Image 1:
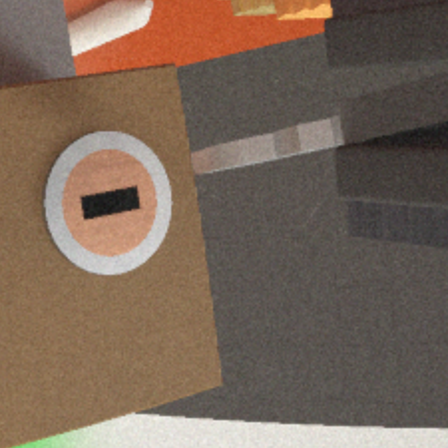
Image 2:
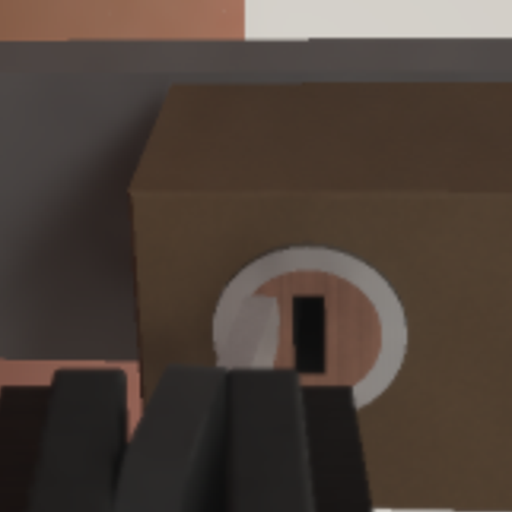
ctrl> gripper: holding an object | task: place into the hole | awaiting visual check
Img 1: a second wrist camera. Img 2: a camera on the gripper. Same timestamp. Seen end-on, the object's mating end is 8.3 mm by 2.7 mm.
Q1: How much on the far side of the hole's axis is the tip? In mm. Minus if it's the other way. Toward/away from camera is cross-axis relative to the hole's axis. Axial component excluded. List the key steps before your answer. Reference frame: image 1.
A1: Image 1: tip at (200, 162), hole at (110, 202)
Image 2: tip at (263, 327), hole at (309, 335)
Let g be the gap along the axis, d the offset away from image 1's camera, and s the offset downward in image 1
s ≈ -4.1 mm
In image 1 it looks 11.4 mm out along the axis: 0.47 g + 0.88 d + 0.03 s = 11.4
In image 2 it looks -0.3 mm out along the axis: 0.46 g - 0.89 d + 0.01 s = -0.3
Solving: g = 12.2 mm, d = 6.6 mm
Final answer: +6.6
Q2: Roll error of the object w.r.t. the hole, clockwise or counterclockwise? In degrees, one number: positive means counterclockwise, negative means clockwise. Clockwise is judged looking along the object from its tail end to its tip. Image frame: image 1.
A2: -2
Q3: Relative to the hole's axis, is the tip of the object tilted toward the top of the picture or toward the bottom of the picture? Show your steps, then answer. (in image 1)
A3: Tip at (200, 162)
30 mm back along its center line: (383, 120)
If it were straight, that would be at (366, 142)
The difference has a component of 21.0 px toward the top of the picture
At about 10.29 px/mm, that's 21.0 / 10.29 = 2.0 mm
Its tail end leans asin(2.0 / 30) = 4° that way, so its tip points toward the bottom of the picture
Final answer: down
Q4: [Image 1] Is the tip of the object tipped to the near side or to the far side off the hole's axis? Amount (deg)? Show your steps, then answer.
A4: If it were straight, the object would be seen about 34° from end-on
It's seen about 39° from end-on
Its tail end leans 39 - 34 = 5° to the far side, so its tip points to the near side
Final answer: 5 degrees to the near side
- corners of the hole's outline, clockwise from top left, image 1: (79, 196), (136, 185), (140, 208), (83, 220)
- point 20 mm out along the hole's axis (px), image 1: (192, 198)
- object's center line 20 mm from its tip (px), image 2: (230, 421)
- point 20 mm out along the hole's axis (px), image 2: (299, 441)
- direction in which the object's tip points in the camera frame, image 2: [0.16, -0.29, 0.94]
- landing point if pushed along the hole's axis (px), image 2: (272, 270)
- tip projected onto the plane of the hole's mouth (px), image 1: (151, 168)
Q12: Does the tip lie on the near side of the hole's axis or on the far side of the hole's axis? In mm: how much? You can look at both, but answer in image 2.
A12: 6.5 mm to the near side
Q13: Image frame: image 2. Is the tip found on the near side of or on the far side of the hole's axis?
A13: near side
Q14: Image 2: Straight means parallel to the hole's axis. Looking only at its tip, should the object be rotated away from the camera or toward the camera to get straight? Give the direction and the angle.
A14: Toward the camera, 5°
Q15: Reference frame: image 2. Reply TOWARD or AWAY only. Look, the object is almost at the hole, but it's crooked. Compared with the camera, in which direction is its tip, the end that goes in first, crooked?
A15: AWAY
